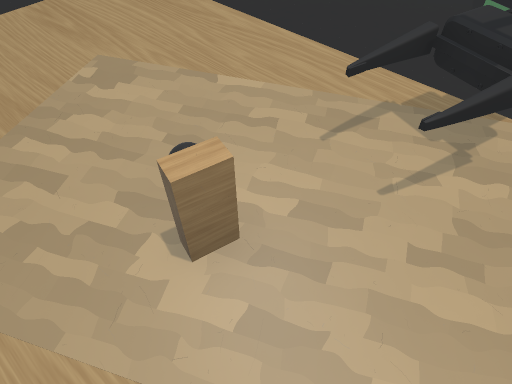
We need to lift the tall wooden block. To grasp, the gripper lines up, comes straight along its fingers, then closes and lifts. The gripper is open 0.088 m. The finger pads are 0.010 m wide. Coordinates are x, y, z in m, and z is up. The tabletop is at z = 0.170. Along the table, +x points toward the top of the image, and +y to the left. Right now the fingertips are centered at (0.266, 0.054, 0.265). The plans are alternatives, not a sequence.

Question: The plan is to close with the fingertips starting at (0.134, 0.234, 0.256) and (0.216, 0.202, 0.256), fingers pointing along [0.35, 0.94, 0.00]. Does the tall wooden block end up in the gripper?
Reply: Yes

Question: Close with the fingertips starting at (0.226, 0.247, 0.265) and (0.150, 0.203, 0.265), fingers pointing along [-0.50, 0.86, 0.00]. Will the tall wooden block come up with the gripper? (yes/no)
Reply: yes

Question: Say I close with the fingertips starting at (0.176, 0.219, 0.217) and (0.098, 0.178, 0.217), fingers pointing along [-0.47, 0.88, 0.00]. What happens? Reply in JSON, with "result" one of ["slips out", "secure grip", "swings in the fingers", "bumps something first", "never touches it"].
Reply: {"result": "bumps something first"}

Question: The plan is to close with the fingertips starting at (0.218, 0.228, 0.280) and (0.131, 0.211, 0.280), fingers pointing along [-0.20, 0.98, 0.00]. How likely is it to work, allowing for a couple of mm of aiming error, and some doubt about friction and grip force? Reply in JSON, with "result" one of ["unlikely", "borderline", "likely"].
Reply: {"result": "unlikely"}

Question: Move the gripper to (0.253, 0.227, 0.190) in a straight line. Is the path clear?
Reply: No

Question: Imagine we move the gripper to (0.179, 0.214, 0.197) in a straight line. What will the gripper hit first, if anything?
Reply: The table

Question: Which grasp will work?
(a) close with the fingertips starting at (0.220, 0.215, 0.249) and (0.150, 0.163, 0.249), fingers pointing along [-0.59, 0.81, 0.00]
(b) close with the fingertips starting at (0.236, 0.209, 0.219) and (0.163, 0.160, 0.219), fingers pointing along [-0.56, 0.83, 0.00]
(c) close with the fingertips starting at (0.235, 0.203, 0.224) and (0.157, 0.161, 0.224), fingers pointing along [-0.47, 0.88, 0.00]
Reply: (a)

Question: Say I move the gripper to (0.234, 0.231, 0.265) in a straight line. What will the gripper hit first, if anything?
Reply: The tall wooden block

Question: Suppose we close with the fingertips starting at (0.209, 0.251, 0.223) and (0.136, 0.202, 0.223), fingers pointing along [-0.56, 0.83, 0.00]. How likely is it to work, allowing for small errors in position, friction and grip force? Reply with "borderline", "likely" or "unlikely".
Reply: likely
